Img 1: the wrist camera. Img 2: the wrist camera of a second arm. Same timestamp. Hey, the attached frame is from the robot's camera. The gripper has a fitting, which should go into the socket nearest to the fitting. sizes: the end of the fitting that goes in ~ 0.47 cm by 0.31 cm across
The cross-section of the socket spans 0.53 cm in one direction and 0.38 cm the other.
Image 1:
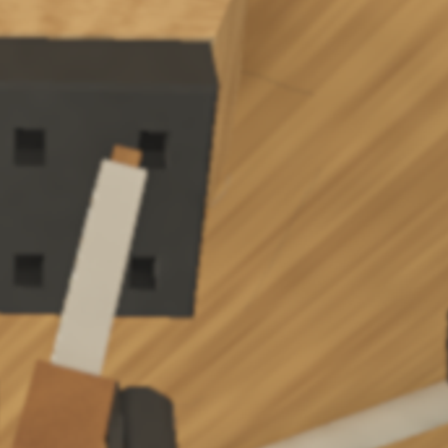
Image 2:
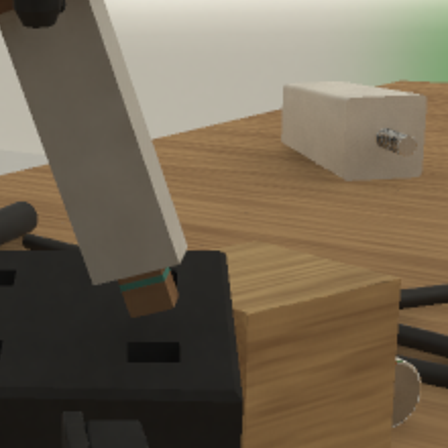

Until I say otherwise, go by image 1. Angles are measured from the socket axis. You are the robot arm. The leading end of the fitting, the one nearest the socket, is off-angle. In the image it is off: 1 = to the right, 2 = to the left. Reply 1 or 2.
1
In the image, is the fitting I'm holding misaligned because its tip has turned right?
Yes
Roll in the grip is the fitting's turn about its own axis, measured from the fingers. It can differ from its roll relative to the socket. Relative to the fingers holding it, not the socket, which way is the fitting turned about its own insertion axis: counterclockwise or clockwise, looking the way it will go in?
Clockwise
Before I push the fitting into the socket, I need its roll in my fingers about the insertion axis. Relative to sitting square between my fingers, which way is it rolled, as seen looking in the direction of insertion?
Clockwise
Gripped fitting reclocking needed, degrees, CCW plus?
+8°
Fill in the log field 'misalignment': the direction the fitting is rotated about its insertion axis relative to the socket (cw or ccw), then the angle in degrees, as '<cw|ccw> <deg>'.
cw 10
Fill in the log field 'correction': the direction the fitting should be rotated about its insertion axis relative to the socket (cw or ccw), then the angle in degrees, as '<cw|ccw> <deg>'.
ccw 10
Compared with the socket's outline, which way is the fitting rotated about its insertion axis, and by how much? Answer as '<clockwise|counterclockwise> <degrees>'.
clockwise 10
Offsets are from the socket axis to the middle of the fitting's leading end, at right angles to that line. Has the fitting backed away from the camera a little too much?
No
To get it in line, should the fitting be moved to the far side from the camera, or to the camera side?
To the far side from the camera, 0.7 mm.
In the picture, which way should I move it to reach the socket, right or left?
right
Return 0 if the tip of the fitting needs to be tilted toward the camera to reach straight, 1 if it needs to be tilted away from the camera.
1
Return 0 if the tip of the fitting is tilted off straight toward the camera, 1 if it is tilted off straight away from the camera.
0
